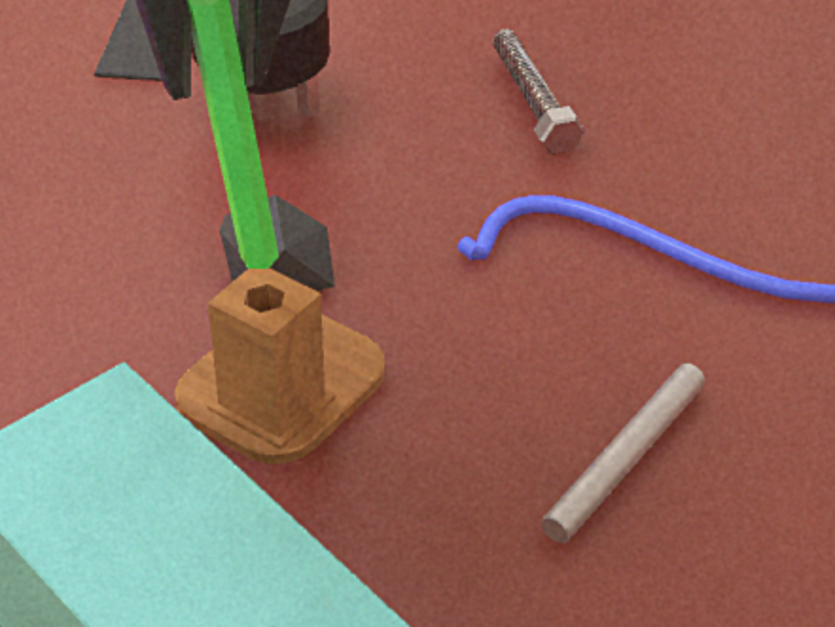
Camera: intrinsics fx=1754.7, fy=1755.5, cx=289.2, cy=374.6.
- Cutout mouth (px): [264, 298]
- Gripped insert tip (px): [259, 256]
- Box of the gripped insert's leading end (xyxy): [241, 244, 277, 269]
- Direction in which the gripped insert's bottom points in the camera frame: [0.13, 0.62, 0.77]
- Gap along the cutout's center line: 12.1 mm
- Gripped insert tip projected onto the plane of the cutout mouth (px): [262, 294]
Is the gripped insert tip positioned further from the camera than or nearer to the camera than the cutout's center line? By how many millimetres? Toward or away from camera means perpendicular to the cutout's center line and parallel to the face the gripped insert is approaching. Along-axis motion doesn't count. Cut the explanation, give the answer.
Further, 1.4 mm
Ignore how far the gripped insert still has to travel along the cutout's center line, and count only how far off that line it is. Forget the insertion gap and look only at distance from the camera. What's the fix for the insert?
Move it toward the camera.
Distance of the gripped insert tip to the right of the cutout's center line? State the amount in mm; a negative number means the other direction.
-0.3
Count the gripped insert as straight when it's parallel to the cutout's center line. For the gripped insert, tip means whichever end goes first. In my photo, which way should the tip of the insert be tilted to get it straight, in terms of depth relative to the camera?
Toward the camera
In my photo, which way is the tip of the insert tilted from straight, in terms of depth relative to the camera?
Away from the camera
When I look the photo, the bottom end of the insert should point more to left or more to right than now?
left
